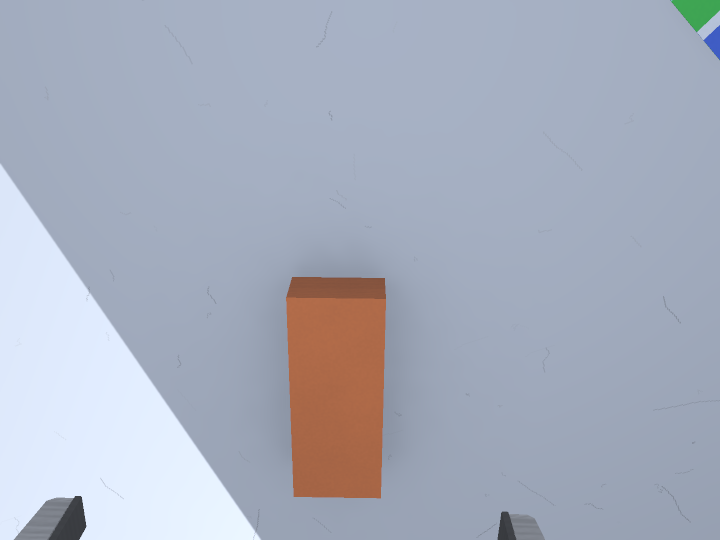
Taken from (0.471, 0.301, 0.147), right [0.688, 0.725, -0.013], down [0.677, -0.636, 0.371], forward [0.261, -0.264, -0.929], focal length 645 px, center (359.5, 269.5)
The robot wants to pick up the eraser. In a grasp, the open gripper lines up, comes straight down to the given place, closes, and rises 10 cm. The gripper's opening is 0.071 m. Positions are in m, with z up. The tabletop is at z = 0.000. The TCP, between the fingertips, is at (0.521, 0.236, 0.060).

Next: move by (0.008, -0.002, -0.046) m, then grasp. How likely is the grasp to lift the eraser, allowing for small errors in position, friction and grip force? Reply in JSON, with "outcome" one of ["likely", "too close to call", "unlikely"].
{"outcome": "too close to call"}
